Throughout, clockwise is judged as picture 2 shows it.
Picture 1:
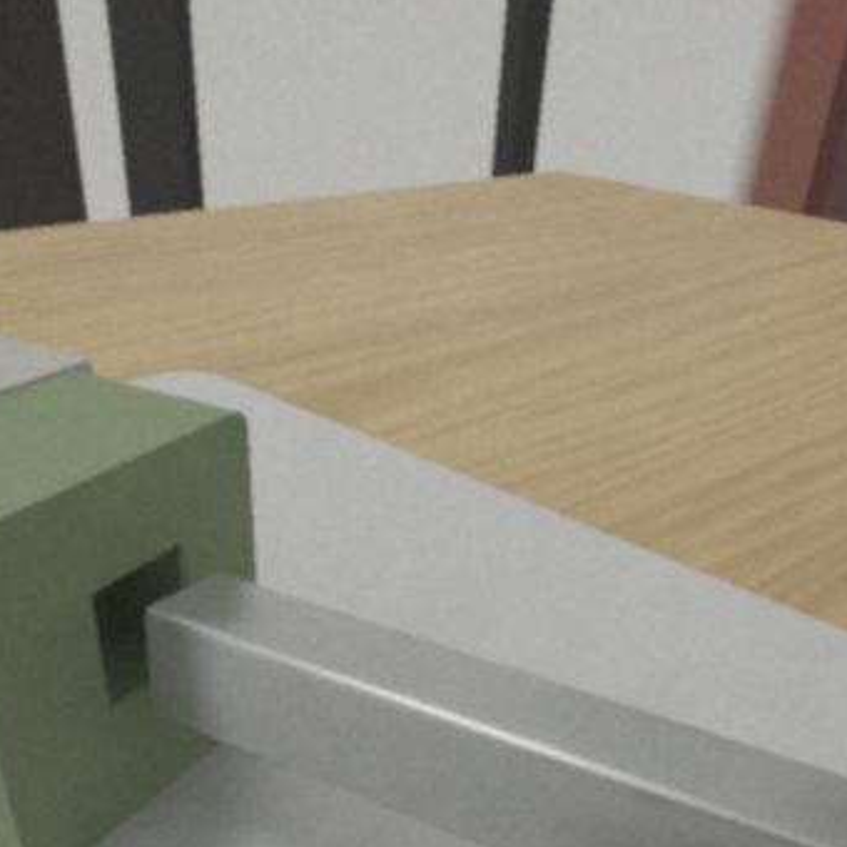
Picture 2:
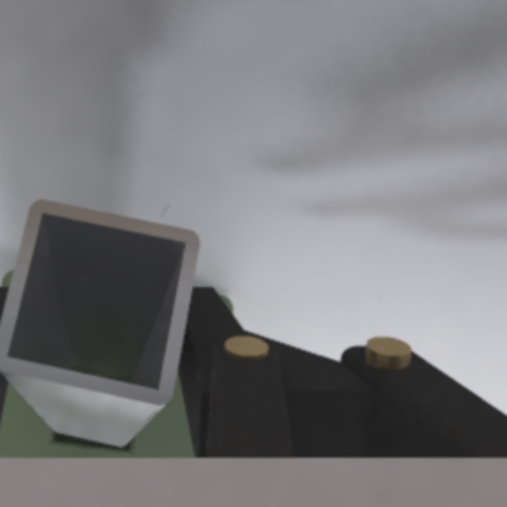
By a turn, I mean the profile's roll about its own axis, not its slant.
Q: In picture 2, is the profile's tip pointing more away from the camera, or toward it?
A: away
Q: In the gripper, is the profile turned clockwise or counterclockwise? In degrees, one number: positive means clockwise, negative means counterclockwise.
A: +12
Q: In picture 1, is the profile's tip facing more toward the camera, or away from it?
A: away
